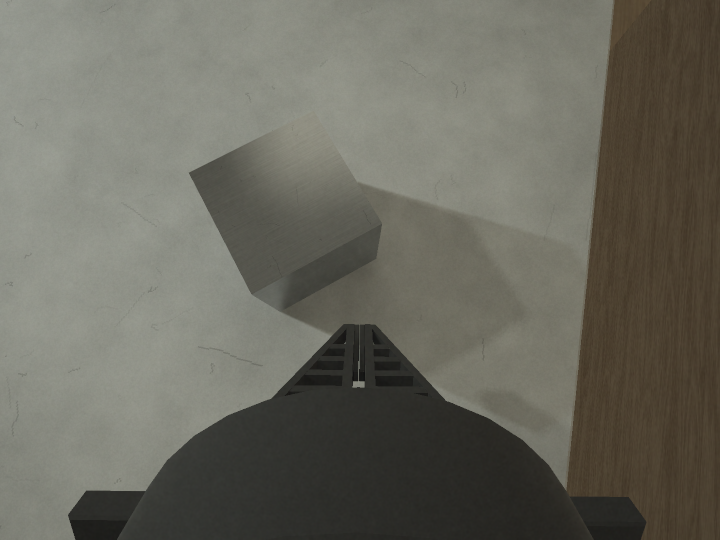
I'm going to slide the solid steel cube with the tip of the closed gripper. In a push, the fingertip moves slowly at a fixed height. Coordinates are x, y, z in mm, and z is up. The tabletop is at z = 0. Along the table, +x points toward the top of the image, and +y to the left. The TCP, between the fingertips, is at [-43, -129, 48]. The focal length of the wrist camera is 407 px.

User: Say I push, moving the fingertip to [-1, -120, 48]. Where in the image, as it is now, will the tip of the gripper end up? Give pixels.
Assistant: [336, 227]

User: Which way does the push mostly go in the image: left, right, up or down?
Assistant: up

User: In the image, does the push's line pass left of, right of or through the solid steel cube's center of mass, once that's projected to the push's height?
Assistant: Right of it

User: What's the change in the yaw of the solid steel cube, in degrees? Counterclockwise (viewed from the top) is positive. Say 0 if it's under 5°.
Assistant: 11
